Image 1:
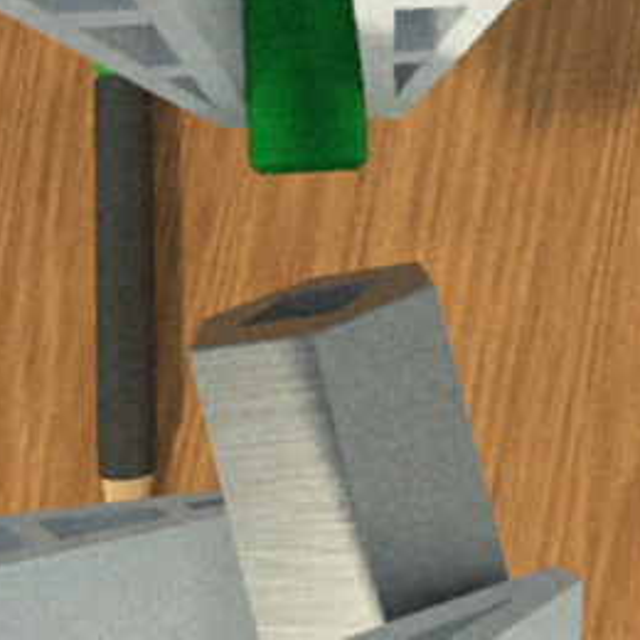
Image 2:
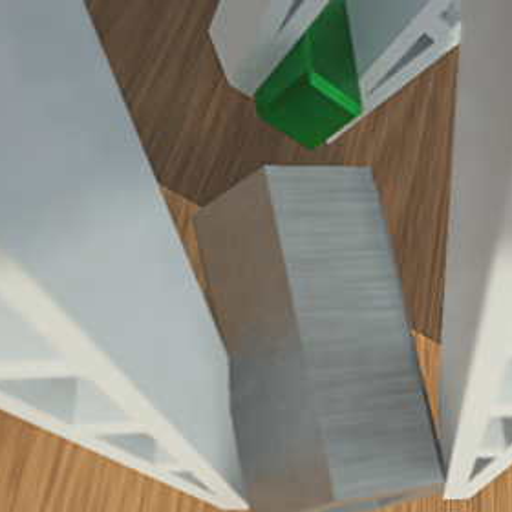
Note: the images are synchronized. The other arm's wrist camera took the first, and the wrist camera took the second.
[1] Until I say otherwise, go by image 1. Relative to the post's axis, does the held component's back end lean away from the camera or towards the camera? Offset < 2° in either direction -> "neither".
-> away

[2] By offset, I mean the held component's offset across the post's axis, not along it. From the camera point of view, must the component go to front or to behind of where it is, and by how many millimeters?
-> To front, 5.8 mm

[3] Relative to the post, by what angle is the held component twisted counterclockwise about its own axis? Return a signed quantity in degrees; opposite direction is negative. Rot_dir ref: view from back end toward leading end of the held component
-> +29

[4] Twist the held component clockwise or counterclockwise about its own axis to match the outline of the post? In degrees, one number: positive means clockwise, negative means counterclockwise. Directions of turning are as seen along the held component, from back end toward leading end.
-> +29

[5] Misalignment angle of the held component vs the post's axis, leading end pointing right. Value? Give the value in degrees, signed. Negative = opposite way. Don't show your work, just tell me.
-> -12

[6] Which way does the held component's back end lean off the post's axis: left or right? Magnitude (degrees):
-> right, 12°

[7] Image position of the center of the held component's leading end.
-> (312,302)

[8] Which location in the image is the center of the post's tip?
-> (310,171)

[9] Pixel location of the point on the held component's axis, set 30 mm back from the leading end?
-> (375,555)

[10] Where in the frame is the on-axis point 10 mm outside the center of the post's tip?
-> (314,262)

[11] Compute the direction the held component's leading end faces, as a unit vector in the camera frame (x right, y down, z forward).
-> [-0.25, -0.97, 0.01]

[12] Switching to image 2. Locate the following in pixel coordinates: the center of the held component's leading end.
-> (292,212)

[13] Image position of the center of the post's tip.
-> (311,118)

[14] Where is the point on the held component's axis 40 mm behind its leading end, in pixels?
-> (346,457)

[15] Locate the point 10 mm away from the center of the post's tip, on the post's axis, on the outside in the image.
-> (317,168)

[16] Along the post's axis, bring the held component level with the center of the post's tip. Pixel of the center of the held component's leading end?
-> (284,136)

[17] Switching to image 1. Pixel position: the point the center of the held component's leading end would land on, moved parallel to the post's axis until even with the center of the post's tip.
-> (306,170)
